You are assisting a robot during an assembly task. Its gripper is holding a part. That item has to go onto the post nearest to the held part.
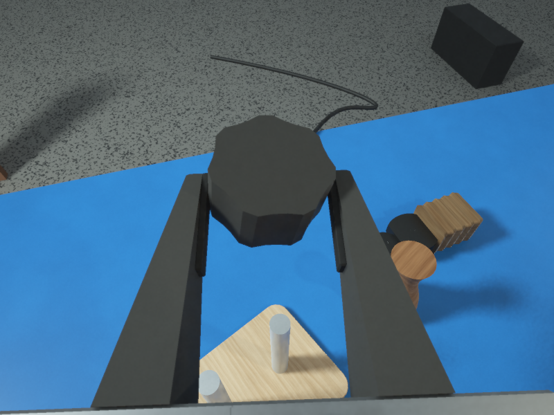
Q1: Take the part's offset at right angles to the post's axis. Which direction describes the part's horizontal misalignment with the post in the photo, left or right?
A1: Left

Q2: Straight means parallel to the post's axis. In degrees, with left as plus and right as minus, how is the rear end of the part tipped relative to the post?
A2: -8.4°

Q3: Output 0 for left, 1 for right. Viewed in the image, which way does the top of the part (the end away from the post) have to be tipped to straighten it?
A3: 0

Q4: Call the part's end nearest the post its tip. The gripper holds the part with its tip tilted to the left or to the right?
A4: The tip is tilted to the left.

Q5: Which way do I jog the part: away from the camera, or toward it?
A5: toward

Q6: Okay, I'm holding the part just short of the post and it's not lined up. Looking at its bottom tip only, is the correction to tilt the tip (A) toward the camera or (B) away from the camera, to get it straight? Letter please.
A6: A

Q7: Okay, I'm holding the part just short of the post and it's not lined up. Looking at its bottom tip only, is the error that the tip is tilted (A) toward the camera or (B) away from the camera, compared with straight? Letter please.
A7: B

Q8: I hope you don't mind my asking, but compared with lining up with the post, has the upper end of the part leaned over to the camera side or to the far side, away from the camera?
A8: Camera side
